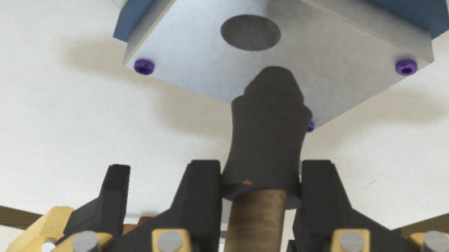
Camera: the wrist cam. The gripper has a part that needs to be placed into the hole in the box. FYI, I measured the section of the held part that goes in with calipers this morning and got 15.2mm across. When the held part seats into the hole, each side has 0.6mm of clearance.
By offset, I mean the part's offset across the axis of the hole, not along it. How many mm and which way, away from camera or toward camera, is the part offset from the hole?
1.1 mm away from the camera.
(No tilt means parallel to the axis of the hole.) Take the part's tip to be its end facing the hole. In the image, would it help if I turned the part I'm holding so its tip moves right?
No
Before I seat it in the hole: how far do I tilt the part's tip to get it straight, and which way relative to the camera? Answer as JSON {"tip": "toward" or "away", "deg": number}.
{"tip": "away", "deg": 5}
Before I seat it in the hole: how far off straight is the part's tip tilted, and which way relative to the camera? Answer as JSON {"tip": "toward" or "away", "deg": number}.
{"tip": "toward", "deg": 5}
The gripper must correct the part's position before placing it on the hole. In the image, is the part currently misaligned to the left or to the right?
To the right
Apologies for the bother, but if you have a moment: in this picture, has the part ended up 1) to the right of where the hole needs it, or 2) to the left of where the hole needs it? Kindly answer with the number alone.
1
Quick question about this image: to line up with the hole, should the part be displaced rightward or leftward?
It should be displaced leftward.
